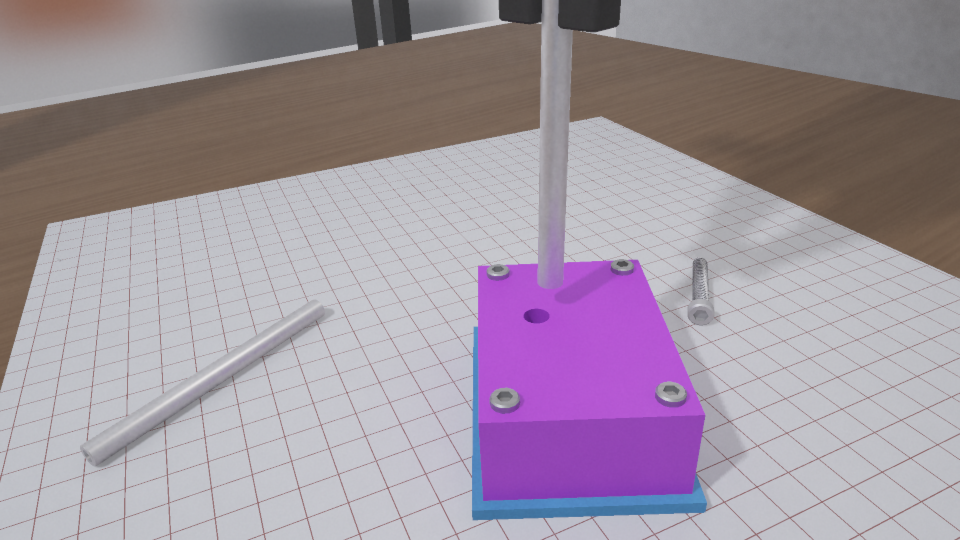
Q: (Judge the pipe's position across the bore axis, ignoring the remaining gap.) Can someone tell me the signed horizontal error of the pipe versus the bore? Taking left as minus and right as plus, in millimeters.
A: +3.3 mm

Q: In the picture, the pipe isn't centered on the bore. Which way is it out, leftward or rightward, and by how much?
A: Rightward, 3.3 mm

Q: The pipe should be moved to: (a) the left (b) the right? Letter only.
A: a

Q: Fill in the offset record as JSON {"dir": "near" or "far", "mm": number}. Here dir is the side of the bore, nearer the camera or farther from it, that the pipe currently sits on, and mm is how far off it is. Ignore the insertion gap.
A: {"dir": "far", "mm": 3.9}

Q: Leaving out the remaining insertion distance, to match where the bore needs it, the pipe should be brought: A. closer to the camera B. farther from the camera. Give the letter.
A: A

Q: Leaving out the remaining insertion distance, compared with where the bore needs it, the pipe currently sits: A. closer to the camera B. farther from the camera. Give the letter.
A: B
